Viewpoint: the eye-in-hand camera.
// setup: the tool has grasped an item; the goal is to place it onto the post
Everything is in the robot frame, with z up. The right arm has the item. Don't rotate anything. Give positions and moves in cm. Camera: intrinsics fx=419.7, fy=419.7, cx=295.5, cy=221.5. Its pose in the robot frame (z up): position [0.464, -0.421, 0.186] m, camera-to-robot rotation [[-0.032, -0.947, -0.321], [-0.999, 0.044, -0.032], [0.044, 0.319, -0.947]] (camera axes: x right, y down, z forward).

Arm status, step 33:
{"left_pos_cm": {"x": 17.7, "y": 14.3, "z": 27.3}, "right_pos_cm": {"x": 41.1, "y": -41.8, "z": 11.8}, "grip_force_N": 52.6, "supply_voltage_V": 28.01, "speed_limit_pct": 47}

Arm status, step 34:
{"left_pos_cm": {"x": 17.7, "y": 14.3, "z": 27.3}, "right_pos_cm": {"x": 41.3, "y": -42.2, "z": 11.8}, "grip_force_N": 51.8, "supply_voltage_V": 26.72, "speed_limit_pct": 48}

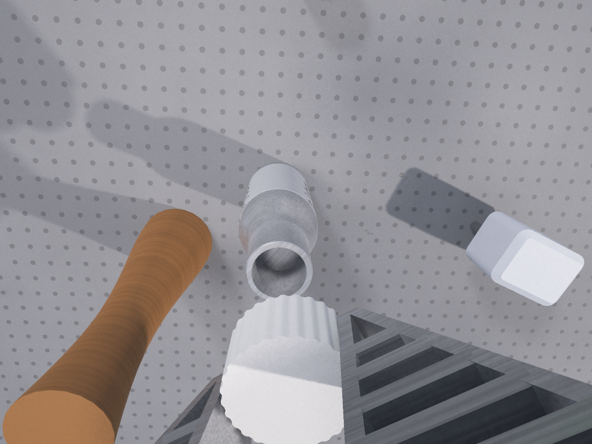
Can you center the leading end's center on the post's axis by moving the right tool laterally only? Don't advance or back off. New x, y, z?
{"x": 41.5, "y": -42.0, "z": 11.8}
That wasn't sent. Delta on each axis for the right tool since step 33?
{"x": 0.2, "y": -0.4, "z": 0.0}
